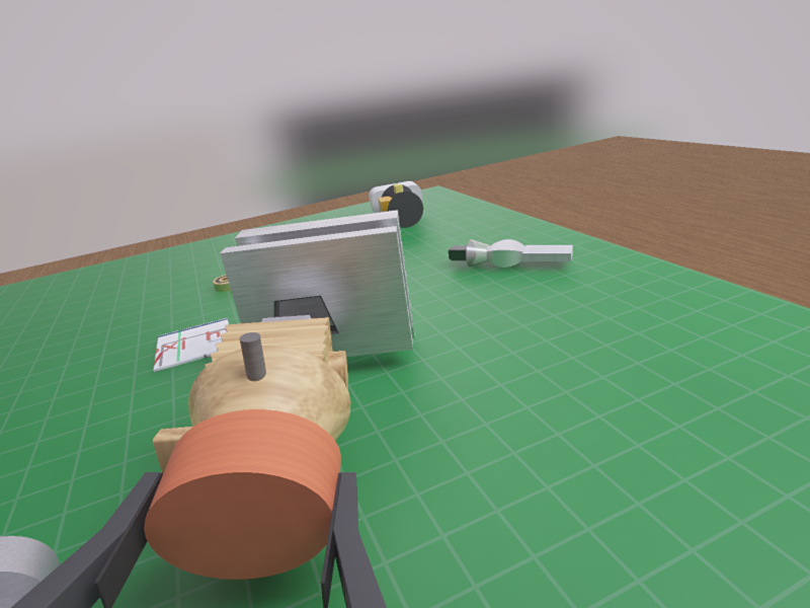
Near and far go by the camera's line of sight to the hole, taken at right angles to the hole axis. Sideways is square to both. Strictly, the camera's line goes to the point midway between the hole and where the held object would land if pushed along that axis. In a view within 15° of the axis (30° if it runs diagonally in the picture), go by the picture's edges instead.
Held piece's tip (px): (289, 333)
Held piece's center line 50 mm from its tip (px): (272, 400)
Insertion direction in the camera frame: [0.00, -0.42, 0.91]
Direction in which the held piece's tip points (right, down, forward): [-0.09, -0.42, 0.91]
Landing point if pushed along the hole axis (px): (295, 320)
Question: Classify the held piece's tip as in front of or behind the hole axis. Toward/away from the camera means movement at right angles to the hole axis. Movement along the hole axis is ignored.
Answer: Behind
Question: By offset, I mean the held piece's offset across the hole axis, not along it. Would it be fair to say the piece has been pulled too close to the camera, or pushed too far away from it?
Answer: pushed
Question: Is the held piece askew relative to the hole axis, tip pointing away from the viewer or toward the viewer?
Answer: Away
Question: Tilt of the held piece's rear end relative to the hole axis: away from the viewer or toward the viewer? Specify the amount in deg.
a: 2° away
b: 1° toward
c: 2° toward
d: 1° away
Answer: c
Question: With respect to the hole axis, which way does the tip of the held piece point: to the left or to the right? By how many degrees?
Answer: Left, 4°
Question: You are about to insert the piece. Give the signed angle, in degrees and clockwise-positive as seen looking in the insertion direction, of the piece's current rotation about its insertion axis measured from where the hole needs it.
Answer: +5°
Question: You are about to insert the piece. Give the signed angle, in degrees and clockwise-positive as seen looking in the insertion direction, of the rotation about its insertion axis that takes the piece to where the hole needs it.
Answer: -5°
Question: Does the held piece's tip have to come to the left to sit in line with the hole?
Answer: No
